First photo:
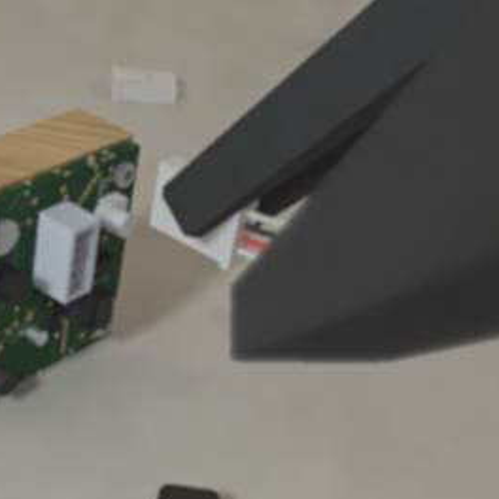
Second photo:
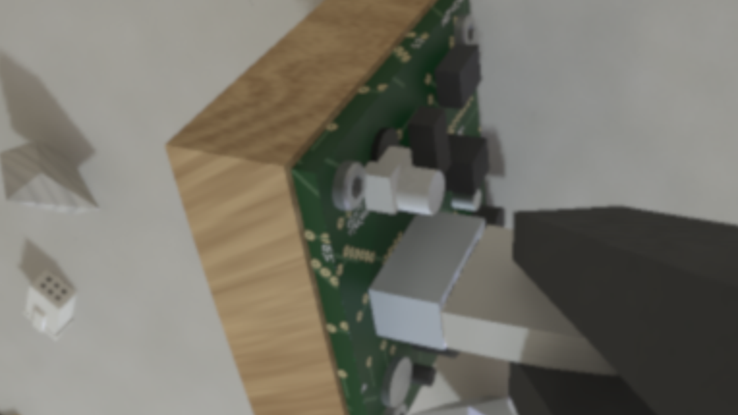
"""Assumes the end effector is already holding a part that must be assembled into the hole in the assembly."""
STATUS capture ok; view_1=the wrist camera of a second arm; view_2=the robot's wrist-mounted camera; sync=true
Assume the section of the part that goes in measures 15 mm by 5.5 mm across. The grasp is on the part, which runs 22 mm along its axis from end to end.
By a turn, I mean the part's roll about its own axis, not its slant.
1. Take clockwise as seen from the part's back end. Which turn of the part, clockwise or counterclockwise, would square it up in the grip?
Clockwise
